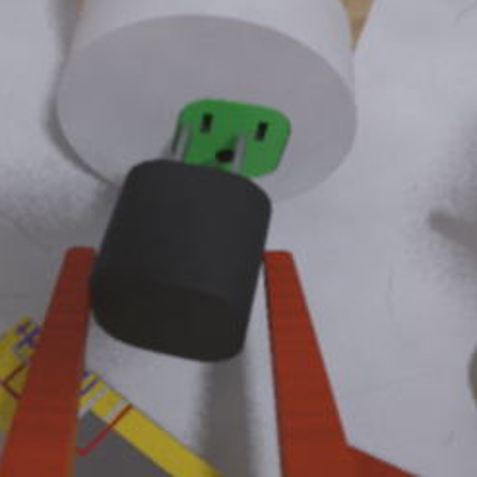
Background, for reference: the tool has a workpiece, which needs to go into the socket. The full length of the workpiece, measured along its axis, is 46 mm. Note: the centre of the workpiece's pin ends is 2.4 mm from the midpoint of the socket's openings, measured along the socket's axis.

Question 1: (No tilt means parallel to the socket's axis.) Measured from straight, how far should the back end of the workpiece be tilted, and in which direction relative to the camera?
1.6°, away from the camera
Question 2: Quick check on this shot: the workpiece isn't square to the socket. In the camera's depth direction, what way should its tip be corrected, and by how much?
Toward the camera, 1.6°
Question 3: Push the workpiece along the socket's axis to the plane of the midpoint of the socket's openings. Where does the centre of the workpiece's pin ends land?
[216, 140]
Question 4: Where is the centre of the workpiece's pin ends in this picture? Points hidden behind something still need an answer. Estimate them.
[215, 148]
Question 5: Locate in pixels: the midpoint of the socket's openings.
[230, 141]
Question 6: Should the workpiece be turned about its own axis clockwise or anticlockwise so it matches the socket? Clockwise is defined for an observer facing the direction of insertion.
clockwise
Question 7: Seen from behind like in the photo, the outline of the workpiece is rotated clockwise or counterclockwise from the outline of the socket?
counterclockwise
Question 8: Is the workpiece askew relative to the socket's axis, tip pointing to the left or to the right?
right
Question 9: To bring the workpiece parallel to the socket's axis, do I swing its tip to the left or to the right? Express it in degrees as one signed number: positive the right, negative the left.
-7.7
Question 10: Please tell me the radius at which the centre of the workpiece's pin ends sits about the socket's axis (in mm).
3.3 mm
